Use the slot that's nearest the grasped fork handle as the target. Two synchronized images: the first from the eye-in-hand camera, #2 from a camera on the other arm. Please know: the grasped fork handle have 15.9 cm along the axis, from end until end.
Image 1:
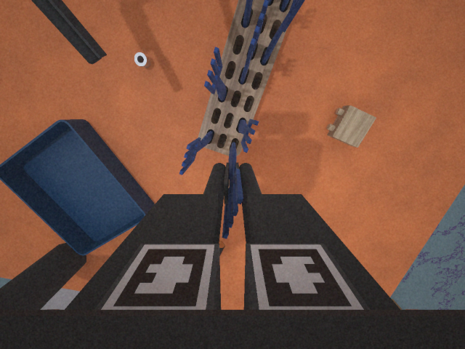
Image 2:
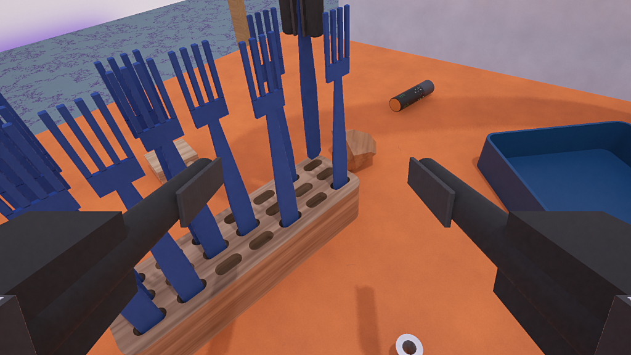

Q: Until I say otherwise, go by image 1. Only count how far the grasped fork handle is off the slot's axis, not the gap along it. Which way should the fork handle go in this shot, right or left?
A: It should go right.
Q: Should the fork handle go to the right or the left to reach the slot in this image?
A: The right
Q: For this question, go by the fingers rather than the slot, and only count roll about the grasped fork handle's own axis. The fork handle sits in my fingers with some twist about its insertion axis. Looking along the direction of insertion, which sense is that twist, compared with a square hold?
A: Clockwise
